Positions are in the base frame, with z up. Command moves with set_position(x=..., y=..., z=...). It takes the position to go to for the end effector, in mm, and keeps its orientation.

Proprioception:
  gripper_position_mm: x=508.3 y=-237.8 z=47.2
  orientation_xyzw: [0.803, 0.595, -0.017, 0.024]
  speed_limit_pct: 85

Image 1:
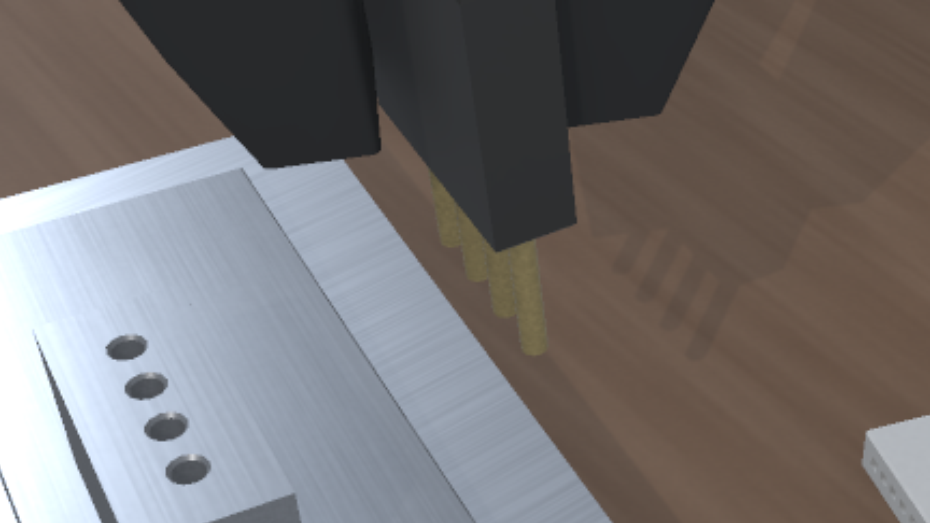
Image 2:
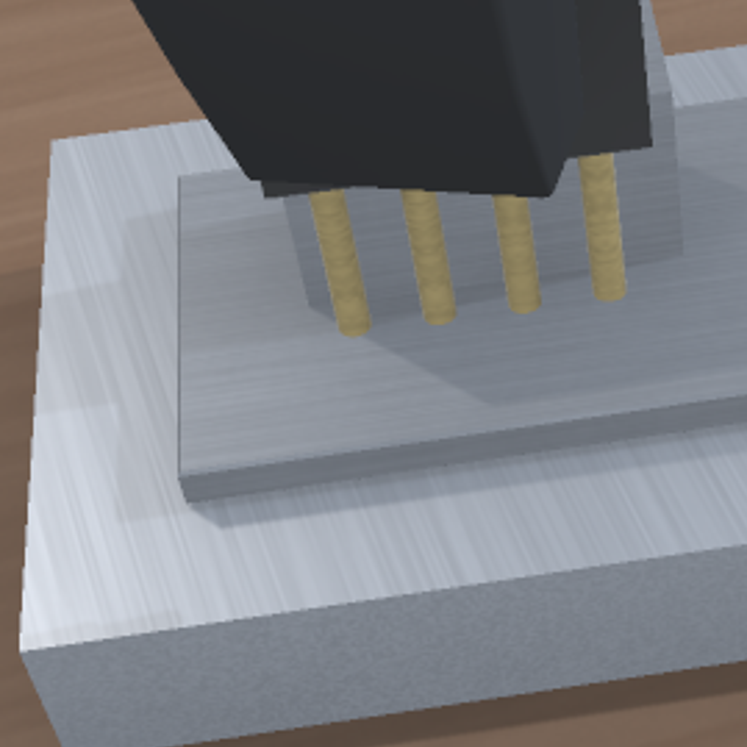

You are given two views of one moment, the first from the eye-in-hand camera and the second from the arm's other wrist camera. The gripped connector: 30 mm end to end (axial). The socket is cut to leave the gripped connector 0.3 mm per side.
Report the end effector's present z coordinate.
47.2 mm

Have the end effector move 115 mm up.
set_position(x=508.3, y=-237.8, z=162.2)

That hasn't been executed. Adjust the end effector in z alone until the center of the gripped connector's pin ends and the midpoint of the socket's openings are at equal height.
set_position(x=508.3, y=-237.8, z=45.7)
